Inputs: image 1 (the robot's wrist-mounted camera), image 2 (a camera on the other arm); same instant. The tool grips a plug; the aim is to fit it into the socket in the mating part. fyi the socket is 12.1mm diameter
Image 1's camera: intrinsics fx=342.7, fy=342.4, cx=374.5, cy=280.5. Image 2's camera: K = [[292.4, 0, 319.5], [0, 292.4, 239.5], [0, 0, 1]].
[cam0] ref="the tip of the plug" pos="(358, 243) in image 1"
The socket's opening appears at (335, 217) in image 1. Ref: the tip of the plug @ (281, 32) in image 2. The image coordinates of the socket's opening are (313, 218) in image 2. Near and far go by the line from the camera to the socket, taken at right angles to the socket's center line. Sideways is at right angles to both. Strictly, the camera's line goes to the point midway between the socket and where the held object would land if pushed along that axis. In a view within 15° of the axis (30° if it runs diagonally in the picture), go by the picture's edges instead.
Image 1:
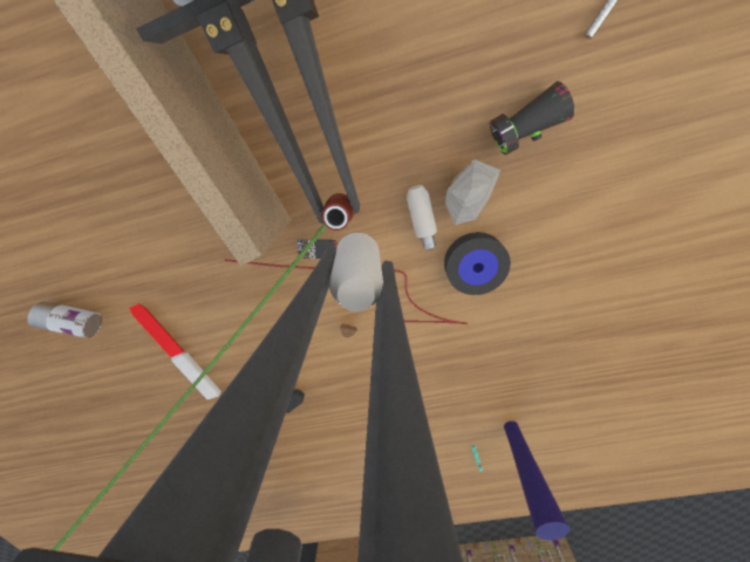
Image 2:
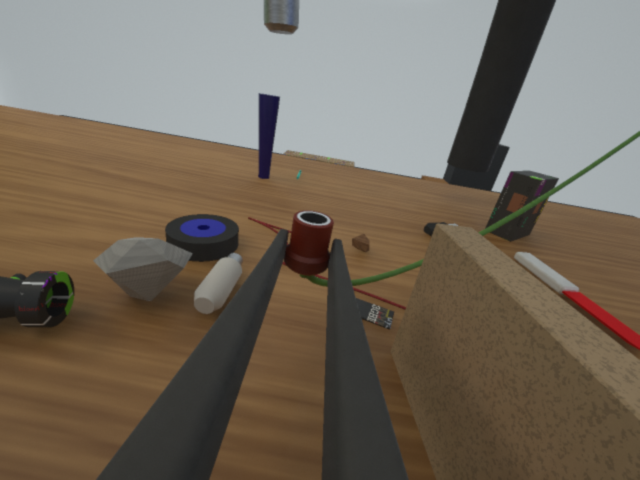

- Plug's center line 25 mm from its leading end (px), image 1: (357, 262)
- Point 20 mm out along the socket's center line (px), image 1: (330, 227)
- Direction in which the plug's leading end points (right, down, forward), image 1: [-0.03, -0.40, 0.92]
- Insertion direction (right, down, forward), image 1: [0.04, -0.46, 0.89]
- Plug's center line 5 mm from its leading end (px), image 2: (281, 13)
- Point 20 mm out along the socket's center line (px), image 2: (321, 172)
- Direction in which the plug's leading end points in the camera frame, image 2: [-0.08, 0.88, 0.48]
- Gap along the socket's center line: 63 mm
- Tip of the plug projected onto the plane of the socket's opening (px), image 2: (264, 209)
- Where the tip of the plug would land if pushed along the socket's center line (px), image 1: (366, 206)
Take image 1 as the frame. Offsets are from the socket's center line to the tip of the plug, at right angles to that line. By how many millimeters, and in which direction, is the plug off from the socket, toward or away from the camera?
14 mm toward the camera
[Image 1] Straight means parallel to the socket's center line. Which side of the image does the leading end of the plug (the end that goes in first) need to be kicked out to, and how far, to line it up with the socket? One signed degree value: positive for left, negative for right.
-2°
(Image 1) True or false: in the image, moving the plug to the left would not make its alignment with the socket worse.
True
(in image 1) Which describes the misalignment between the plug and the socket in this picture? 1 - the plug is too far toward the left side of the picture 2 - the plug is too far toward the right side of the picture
2
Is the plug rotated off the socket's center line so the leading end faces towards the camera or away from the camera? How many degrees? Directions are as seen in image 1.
Away, 5 degrees
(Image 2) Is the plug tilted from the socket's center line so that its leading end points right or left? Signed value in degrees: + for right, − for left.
5
